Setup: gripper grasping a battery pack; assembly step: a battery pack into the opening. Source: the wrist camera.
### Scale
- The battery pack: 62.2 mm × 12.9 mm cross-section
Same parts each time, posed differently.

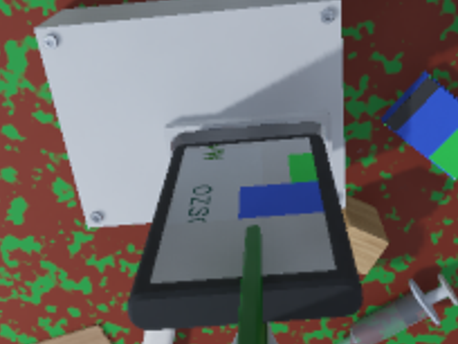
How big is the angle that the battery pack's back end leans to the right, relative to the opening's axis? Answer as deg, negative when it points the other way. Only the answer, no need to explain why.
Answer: 0
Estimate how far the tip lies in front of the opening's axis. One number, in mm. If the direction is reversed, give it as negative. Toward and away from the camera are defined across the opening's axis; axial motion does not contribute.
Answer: 0.0
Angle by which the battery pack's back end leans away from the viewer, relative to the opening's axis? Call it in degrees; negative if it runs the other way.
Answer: 0
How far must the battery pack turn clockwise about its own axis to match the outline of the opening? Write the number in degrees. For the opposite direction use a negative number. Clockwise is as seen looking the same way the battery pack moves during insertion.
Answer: 0
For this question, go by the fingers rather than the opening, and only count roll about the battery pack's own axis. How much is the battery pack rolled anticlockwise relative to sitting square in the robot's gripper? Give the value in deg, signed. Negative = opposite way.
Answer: 0
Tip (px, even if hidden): x=248, y=152
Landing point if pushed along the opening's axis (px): x=248, y=143
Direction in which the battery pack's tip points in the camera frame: [0.00, -0.47, 0.88]

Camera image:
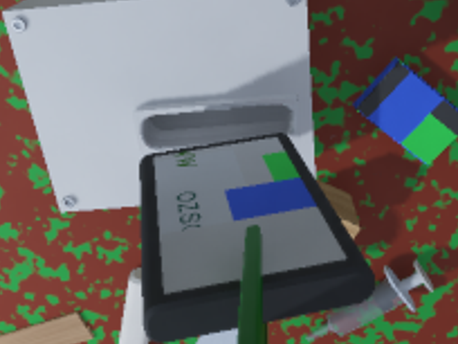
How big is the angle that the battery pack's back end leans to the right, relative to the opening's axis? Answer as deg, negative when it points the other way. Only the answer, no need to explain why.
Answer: 10
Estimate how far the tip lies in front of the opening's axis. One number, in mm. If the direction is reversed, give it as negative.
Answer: -6.6
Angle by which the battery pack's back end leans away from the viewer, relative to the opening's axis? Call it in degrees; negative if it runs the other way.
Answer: -3
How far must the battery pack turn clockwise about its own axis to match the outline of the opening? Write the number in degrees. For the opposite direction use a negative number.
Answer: 0
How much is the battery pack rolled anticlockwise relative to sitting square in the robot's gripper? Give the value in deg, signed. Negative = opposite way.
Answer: 0
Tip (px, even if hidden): x=216, y=156
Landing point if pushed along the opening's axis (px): x=218, y=141
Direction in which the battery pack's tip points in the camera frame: [-0.19, -0.44, 0.88]

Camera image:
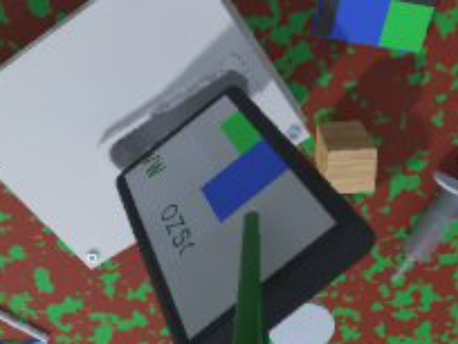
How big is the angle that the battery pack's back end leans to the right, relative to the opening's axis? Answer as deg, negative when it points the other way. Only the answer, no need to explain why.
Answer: 19
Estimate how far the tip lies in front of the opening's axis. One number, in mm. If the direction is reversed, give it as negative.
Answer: -3.2
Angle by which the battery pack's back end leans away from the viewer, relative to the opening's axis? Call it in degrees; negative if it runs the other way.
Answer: 1
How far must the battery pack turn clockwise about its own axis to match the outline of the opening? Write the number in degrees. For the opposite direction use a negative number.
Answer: 1
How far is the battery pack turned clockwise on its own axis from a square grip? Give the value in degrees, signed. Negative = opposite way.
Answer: -29
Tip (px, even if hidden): x=181, y=140
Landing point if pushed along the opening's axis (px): x=182, y=131
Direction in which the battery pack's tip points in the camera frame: [-0.38, -0.50, 0.78]

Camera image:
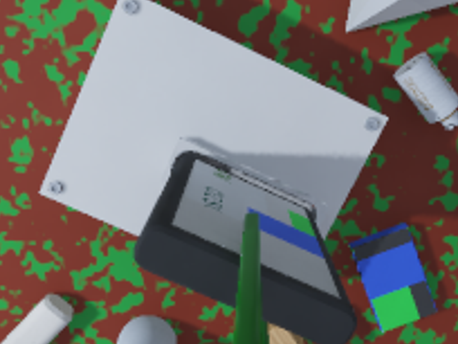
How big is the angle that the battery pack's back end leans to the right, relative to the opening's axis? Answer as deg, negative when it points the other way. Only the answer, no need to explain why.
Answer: 0
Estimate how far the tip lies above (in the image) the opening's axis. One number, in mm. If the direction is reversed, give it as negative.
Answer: 0.0
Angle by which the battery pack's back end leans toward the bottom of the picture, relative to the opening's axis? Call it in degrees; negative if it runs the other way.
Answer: 0
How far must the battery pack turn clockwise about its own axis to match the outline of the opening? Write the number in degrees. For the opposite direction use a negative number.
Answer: 0
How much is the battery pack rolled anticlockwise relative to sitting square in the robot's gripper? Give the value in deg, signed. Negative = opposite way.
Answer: -31
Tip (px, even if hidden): x=243, y=194
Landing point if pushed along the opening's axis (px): x=243, y=194
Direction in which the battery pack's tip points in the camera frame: [-0.03, -0.23, 0.97]

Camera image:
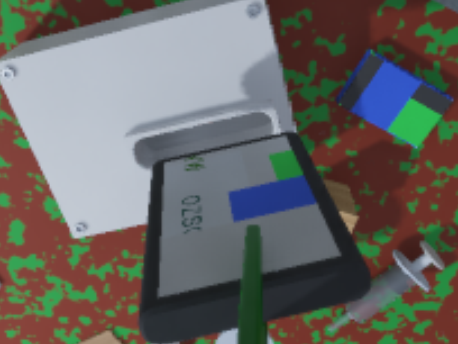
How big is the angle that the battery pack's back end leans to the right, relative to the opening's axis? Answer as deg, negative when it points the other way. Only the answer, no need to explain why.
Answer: 7
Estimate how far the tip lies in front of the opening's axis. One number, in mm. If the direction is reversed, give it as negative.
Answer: 4.8
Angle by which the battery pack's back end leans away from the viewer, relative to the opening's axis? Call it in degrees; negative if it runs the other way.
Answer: -3
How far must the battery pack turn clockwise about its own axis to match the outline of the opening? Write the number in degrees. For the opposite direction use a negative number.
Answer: -3
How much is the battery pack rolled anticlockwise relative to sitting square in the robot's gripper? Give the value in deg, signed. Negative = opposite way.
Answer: 5
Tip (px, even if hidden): x=227, y=158
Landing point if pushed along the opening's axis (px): x=229, y=135
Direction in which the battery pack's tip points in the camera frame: [-0.12, -0.44, 0.89]

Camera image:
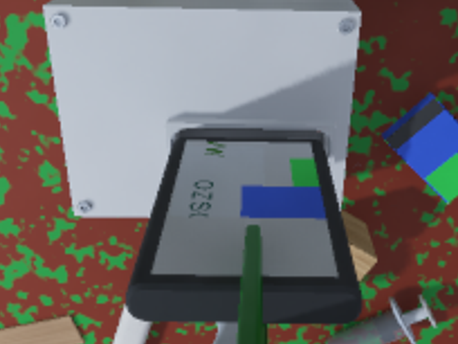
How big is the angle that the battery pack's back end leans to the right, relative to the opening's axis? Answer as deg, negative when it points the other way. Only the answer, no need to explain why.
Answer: 0
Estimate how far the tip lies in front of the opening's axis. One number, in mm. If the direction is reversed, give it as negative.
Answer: -0.4
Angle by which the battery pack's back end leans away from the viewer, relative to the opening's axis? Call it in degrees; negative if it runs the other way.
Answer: 0
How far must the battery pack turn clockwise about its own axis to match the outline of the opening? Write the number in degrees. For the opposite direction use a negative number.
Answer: 0
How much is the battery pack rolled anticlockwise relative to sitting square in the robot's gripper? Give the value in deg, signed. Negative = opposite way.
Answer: -6
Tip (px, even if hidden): x=248, y=151
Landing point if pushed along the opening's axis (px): x=248, y=148
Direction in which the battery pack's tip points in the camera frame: [0.00, -0.47, 0.88]

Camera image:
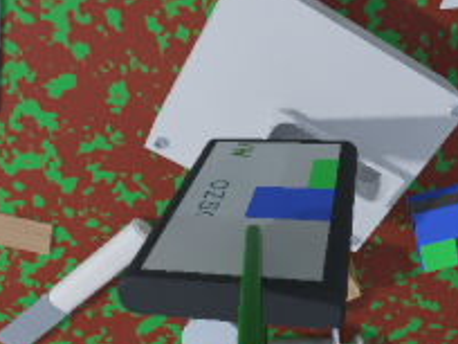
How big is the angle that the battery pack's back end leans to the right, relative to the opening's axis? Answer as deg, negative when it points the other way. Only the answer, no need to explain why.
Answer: -10
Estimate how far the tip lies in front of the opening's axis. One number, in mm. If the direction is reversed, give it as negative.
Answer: 23.7
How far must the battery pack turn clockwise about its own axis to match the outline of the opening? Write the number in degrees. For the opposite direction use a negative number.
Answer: 33
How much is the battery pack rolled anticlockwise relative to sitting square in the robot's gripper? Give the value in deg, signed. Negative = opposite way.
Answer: -2
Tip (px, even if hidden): x=280, y=152
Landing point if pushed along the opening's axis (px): x=278, y=126
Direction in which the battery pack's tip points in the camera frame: [0.19, -0.46, 0.87]

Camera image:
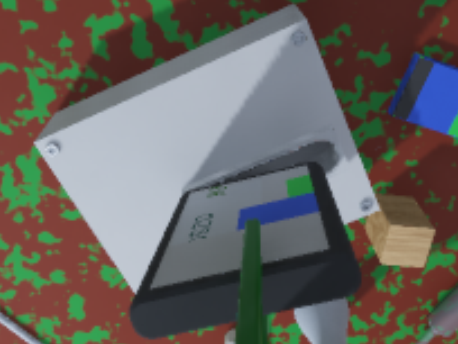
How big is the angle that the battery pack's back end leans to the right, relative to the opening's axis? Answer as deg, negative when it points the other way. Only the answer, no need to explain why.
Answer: -3
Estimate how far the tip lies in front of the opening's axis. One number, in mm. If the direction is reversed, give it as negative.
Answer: -1.7
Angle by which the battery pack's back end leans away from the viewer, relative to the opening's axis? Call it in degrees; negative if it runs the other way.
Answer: -11
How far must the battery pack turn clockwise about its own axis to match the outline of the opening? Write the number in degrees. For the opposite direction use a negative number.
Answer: -10
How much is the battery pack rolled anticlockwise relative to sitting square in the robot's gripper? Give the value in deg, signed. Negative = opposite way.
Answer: 9
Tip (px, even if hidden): x=252, y=190
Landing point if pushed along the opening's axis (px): x=251, y=187
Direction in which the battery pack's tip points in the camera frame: [0.02, -0.28, 0.96]
